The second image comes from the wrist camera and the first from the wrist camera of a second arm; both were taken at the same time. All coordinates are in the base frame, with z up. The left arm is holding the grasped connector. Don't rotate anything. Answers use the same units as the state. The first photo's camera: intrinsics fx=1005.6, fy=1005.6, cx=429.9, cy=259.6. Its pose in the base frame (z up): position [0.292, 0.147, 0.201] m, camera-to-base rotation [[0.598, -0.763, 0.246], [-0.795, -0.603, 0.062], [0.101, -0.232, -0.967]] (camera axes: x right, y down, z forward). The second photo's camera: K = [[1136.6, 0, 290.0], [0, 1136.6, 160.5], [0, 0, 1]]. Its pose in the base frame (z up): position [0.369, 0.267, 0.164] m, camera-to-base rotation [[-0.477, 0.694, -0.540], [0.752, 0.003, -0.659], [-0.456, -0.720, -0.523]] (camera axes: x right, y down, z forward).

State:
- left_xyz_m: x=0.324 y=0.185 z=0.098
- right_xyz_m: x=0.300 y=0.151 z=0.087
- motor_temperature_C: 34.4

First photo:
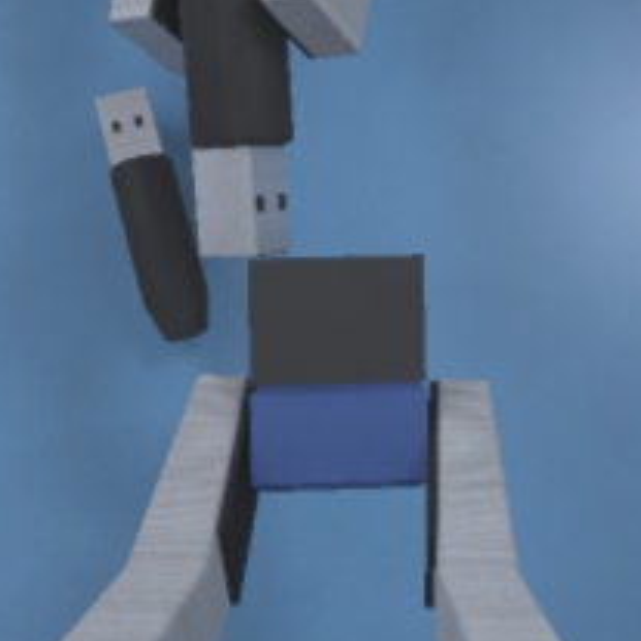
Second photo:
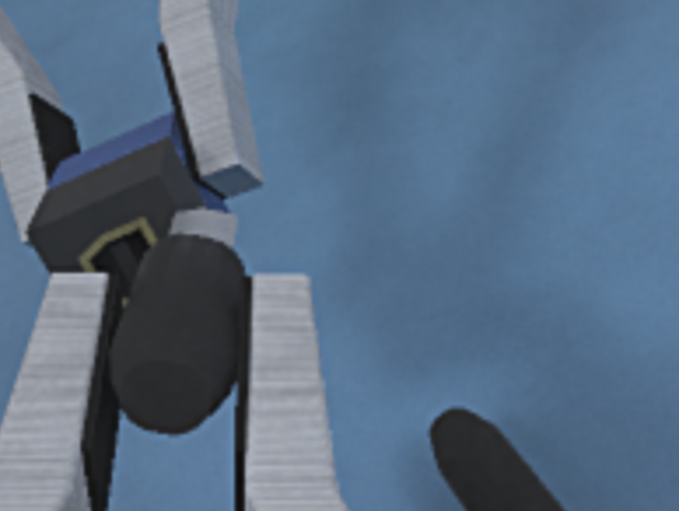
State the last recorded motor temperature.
34.4 C
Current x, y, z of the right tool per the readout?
x=0.300 y=0.151 z=0.087
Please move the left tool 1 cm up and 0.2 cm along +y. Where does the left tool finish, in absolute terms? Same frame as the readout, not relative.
x=0.324 y=0.187 z=0.108
